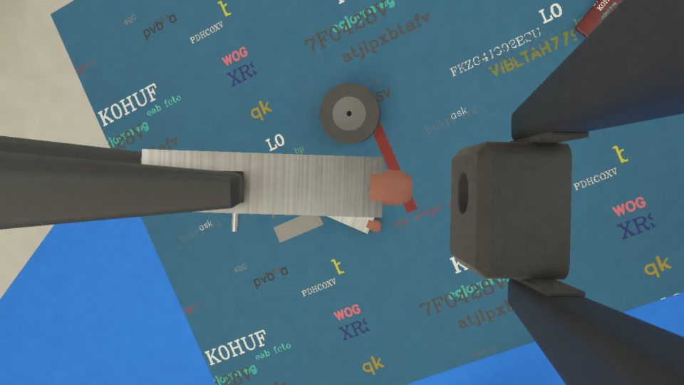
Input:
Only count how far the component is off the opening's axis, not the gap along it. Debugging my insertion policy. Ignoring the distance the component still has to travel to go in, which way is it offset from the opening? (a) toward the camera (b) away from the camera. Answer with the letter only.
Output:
b
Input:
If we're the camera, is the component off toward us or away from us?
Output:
away from us
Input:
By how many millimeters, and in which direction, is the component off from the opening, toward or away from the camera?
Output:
4 mm away from the camera
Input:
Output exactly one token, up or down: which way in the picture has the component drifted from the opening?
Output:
up
